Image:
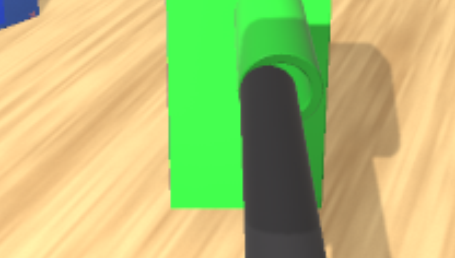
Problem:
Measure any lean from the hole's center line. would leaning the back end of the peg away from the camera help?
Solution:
yes
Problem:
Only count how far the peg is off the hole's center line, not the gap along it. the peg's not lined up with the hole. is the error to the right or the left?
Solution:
to the left
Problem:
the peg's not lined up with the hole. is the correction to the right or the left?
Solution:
to the right
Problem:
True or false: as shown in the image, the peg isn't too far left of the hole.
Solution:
False
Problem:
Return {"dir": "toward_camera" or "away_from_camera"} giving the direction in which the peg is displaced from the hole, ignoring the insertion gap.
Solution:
{"dir": "toward_camera"}
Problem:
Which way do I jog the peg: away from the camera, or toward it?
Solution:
away
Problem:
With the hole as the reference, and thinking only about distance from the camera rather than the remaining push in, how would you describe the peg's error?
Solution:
Closer to the camera than the target
